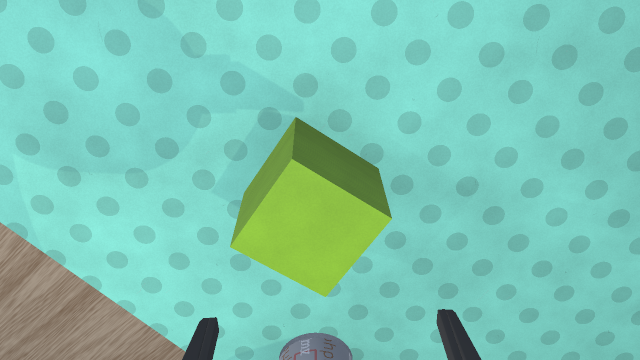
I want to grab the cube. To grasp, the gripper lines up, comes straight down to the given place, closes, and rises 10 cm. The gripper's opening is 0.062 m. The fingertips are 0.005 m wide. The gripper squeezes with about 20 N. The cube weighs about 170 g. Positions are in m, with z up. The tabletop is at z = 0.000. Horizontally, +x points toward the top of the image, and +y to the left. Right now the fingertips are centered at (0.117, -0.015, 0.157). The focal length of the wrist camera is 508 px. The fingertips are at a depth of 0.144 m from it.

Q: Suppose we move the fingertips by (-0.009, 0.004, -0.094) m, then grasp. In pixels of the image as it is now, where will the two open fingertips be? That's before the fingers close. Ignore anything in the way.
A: (246, 195) and (381, 190)

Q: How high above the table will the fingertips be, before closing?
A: 0.063 m

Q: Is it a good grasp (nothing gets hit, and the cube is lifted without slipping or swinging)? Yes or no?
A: No

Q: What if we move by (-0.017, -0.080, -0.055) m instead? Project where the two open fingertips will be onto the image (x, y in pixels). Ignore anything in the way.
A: (446, 257) and (602, 251)

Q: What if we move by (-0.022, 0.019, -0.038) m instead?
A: (190, 297) and (357, 291)
